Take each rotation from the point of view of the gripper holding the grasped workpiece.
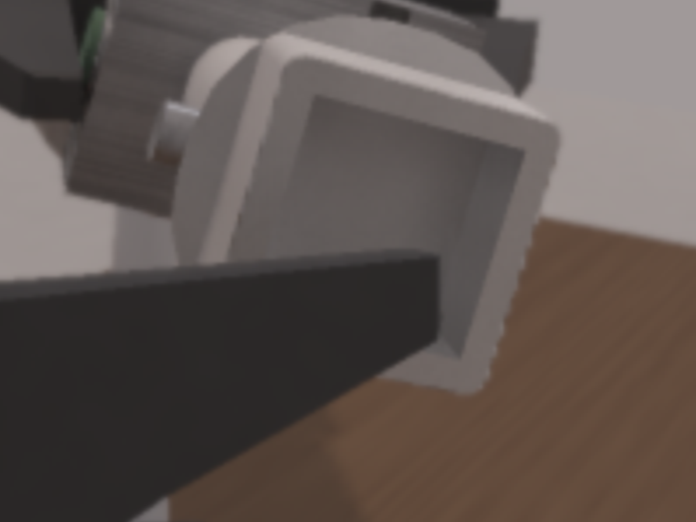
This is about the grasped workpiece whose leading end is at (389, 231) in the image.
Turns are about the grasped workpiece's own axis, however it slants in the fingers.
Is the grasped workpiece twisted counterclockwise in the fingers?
Yes
